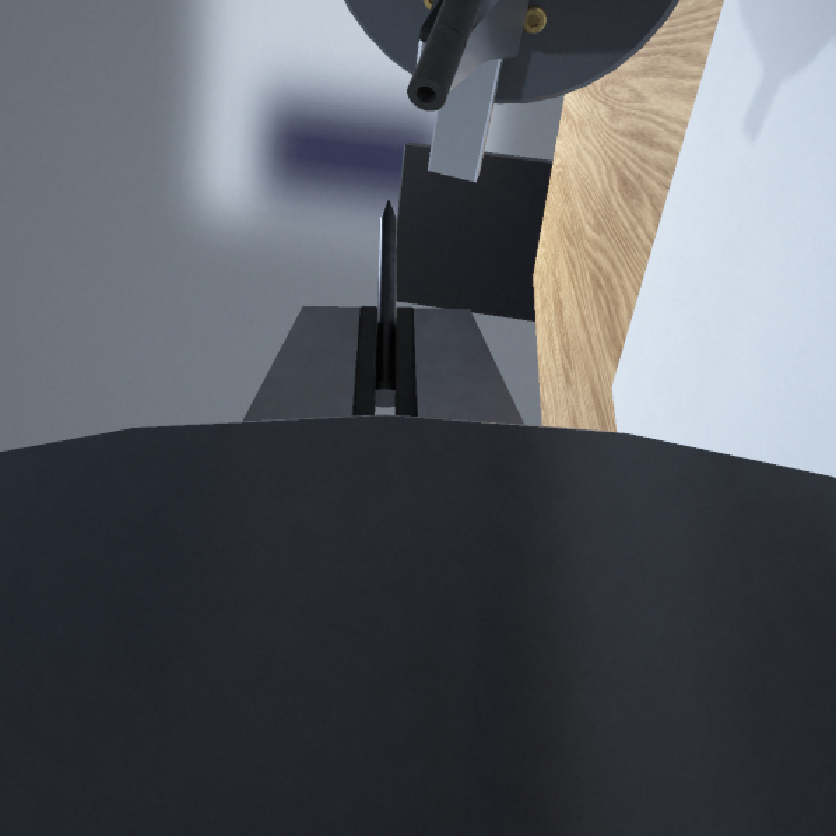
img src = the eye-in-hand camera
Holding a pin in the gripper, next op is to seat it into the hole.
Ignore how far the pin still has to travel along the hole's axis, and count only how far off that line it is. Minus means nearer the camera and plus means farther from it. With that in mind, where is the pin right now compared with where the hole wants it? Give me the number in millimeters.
+7 mm
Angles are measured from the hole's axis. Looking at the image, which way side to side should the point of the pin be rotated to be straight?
Right
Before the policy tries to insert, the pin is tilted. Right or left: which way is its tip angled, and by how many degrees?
Left, 15 degrees
